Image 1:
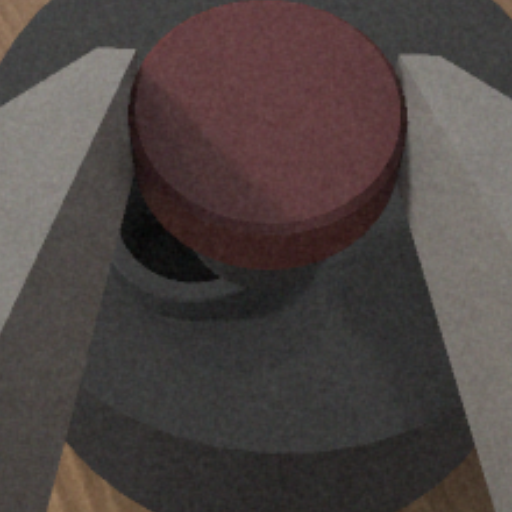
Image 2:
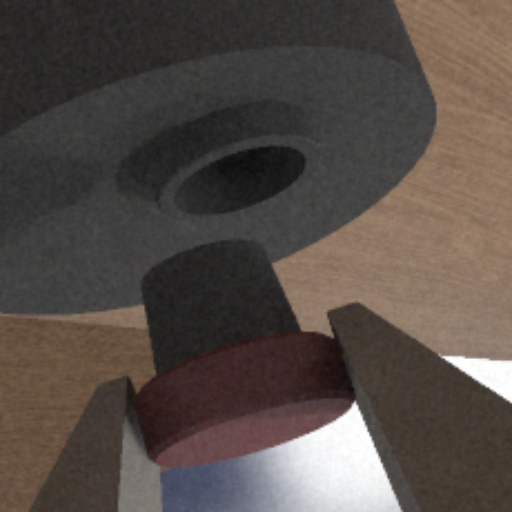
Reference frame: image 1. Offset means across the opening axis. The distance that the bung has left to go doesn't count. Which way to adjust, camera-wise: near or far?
Far.
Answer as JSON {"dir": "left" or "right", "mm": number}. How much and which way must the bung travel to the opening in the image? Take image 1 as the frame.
{"dir": "left", "mm": 11}
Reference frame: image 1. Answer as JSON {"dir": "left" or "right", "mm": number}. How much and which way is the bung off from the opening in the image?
{"dir": "right", "mm": 11}
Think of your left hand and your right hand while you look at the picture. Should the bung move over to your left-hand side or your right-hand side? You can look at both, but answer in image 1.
It should move over to the left-hand side.
